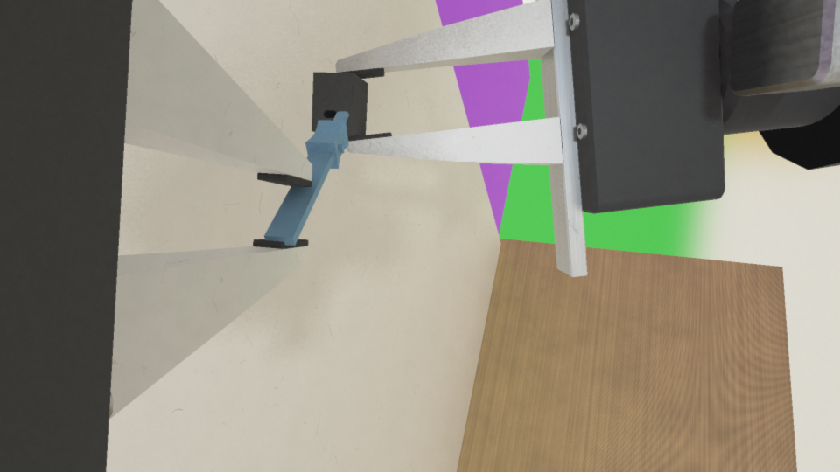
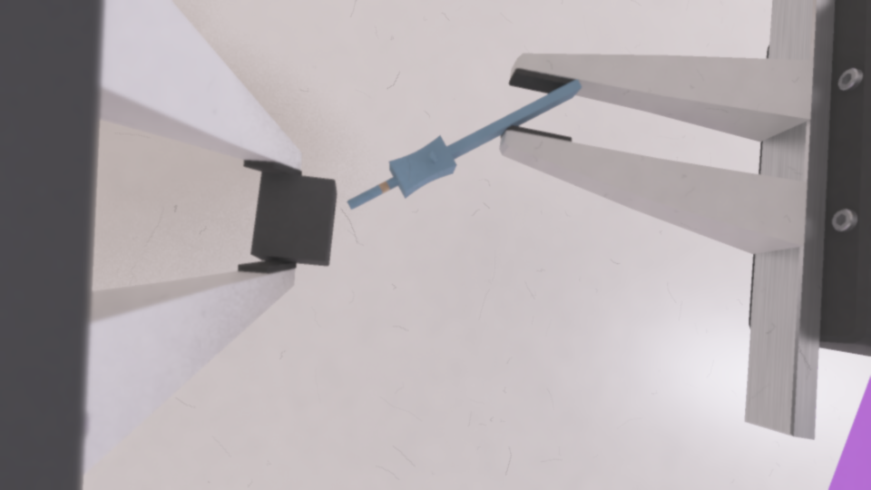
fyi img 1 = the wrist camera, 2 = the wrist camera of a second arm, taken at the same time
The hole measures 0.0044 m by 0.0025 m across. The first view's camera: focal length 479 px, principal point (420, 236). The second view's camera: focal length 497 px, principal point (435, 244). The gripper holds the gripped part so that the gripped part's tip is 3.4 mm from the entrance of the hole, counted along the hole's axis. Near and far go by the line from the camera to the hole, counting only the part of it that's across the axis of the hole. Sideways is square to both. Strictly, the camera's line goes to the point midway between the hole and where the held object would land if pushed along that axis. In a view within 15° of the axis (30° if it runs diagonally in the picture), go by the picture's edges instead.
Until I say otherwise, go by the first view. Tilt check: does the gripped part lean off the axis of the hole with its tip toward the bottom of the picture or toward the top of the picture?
up

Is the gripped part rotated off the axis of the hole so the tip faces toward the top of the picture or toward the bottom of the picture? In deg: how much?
29.4° up

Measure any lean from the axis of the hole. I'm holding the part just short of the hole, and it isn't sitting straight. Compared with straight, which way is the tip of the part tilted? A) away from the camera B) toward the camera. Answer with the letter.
A

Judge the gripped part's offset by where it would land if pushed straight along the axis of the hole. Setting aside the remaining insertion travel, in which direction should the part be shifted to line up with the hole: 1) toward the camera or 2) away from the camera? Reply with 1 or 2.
2
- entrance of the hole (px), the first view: (329, 114)
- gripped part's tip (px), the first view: (343, 113)
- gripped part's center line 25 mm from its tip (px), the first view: (322, 154)
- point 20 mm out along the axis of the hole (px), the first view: (303, 103)
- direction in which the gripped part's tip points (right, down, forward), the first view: [0.10, -0.64, 0.76]
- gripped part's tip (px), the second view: (348, 205)
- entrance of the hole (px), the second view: (334, 210)
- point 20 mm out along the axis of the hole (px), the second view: (418, 219)
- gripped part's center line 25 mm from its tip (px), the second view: (445, 155)
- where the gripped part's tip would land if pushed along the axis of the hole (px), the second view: (333, 203)
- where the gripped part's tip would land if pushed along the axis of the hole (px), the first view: (346, 115)
